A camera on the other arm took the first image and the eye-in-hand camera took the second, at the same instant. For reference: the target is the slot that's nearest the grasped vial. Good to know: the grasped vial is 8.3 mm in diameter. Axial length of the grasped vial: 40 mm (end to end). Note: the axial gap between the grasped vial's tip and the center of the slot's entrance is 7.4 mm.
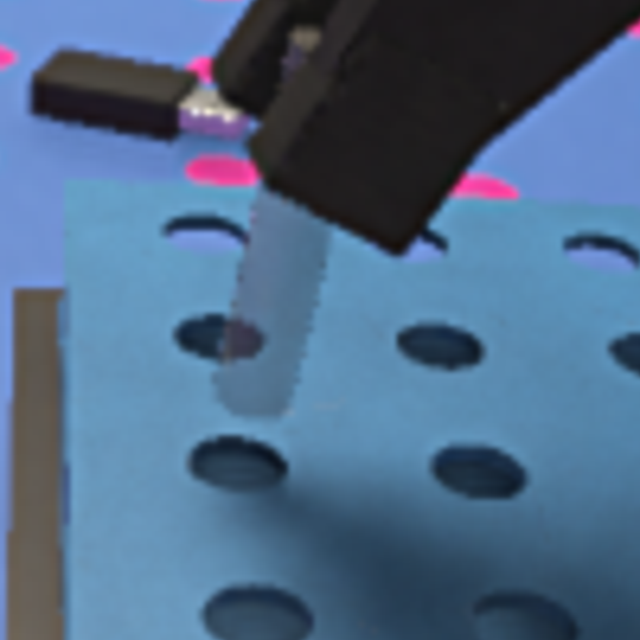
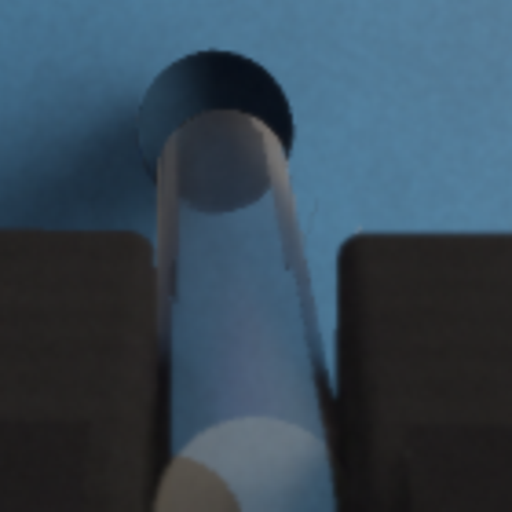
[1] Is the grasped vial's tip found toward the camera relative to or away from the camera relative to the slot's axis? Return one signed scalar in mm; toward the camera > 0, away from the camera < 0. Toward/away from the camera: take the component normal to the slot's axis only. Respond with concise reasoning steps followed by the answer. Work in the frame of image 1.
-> Leading end at (250, 401), slot at (237, 463)
Gap along the axis ≈ 7.4 mm
Pushed straight in, it lands at (244, 460)
Its miss has a component of 3.6 px away from the camera
Scale that way ≈ 5.25 px/mm
Offset = 3.6 / 5.25 = 0.7 mm
Final answer: -0.7

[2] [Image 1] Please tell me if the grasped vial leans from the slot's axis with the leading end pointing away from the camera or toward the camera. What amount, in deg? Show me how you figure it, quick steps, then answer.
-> If it were straight, the grasped vial would be seen about 58° from end-on
It's seen about 62° from end-on
Its rear end leans 62 - 58 = 4° away from the camera, so its leading end points toward the camera
Final answer: Toward, 4 deg

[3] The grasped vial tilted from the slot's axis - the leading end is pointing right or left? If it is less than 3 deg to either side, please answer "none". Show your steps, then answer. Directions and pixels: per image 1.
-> Leading end at (250, 401)
20 mm back along its center line: (291, 228)
If it were straight, that would be at (267, 230)
The difference has a component of 24.0 px right
At about 10.15 px/mm, that's 24.0 / 10.15 = 2.4 mm
Its rear end leans asin(2.4 / 20) = 7° that way, so its leading end points left
Final answer: Left

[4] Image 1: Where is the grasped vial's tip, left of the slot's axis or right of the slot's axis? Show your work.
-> Leading end at (250, 401), slot at (237, 463)
Gap along the axis ≈ 7.4 mm
Pushed straight in, it lands at (244, 460)
Its miss has a component of 6.8 px right
Scale that way ≈ 9.48 px/mm
Offset = 6.8 / 9.48 = 0.7 mm
Final answer: Right
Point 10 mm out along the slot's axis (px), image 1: (245, 383)
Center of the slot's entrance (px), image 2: (215, 131)
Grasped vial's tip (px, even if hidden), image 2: (222, 169)
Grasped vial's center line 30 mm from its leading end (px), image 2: (244, 401)
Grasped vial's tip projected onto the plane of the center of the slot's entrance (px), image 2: (222, 144)

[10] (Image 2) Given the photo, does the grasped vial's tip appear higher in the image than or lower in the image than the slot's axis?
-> Lower

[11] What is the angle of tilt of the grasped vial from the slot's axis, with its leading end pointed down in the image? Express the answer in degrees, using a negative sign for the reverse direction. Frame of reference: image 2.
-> -8
